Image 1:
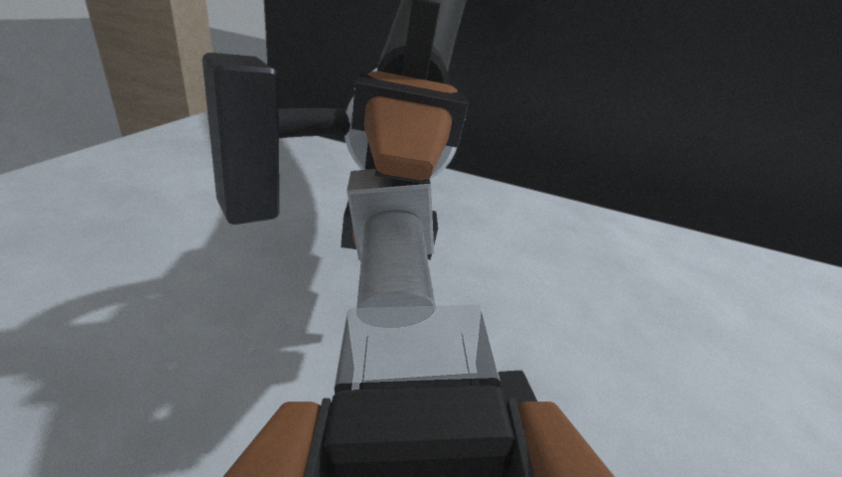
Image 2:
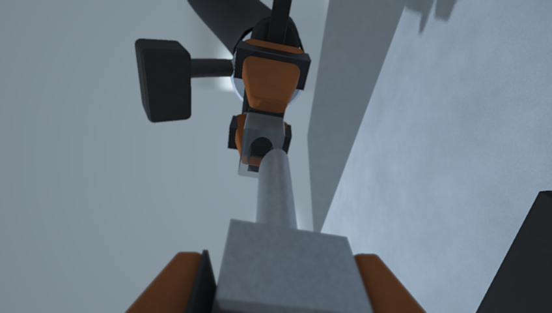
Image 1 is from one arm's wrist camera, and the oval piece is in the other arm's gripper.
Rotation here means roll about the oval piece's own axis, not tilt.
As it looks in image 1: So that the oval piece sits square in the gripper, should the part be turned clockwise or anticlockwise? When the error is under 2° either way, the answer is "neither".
Clockwise
